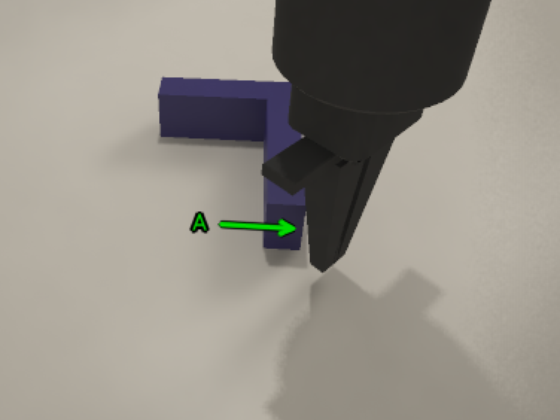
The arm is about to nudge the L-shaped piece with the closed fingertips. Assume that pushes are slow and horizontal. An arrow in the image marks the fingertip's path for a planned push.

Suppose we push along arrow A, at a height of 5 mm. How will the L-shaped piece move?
It slides, and turns counterclockwise by about 20° (seen from above).
